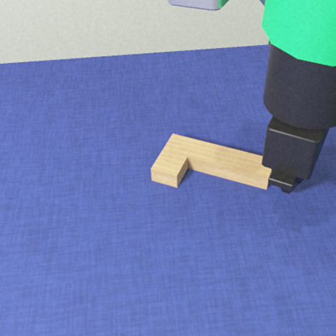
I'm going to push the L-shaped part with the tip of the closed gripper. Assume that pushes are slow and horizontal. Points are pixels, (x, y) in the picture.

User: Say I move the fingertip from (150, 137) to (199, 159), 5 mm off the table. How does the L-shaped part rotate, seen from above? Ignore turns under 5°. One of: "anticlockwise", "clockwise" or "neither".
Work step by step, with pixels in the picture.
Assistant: In the picture, it goes mostly right.
The center of mass is at (208, 162).
The push's line passes through the center of mass.
Pushing right, through the center of mass, slides it with almost no turn.
Answer: neither
